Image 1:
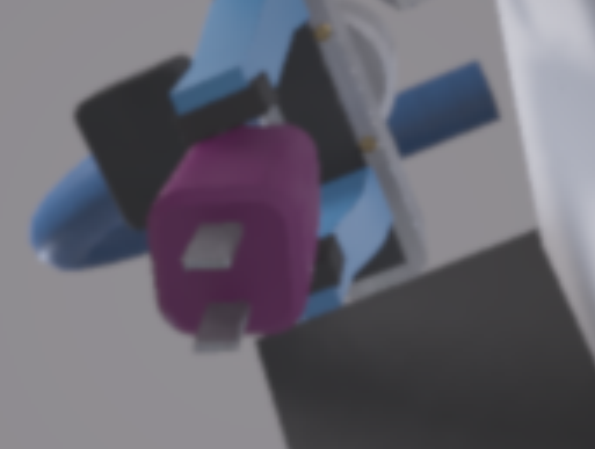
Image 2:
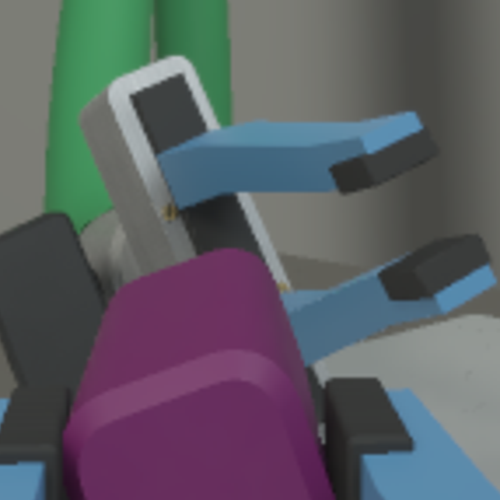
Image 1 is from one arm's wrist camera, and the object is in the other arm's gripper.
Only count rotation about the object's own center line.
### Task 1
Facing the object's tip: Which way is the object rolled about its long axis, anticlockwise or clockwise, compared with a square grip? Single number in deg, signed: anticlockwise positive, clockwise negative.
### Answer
-19
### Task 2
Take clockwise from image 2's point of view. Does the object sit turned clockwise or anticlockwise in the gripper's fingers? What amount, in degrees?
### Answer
anticlockwise, 19°
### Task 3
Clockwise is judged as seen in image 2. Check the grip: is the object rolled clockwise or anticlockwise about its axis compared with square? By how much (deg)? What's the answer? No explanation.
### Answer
anticlockwise, 19°
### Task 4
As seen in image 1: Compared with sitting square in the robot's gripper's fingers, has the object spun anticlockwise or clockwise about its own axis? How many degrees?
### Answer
clockwise, 19°
